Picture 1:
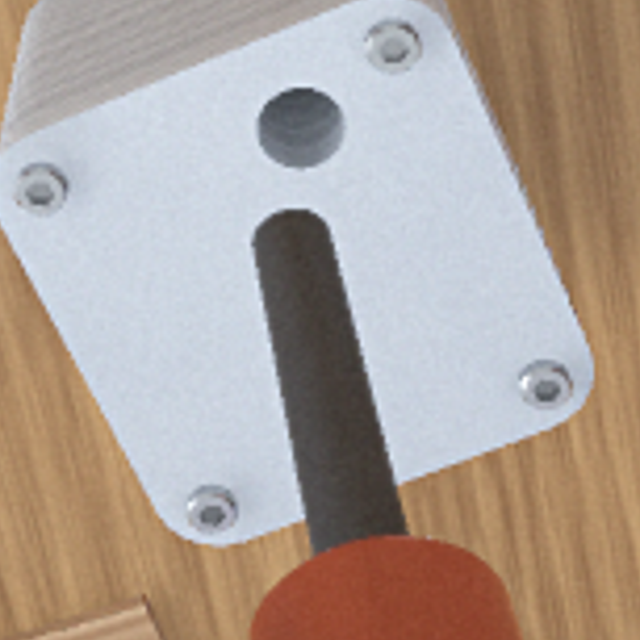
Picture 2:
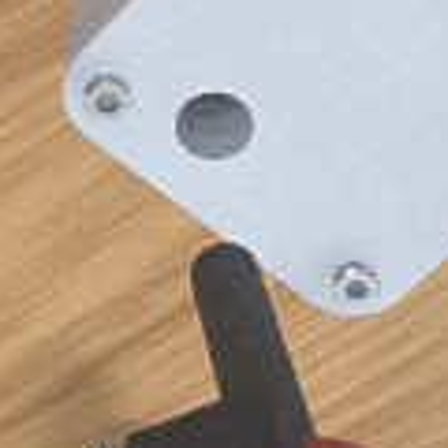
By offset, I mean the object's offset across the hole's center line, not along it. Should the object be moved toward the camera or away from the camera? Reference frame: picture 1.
away from the camera
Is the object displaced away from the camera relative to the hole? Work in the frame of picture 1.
No
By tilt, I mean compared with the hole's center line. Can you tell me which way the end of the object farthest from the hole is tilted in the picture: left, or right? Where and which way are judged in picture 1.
Right
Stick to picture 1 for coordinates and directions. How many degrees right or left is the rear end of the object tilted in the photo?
4° right.
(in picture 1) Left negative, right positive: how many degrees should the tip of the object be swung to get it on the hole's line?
4°
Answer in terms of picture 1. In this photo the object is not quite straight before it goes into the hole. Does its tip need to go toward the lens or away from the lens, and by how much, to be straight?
Away from the lens, 10°
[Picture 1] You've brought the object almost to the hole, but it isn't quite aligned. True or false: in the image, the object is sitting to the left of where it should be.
True
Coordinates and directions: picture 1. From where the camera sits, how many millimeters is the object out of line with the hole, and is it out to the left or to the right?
2 mm, to the left
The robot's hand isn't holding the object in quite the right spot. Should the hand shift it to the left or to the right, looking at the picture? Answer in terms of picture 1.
It should shift it to the right.
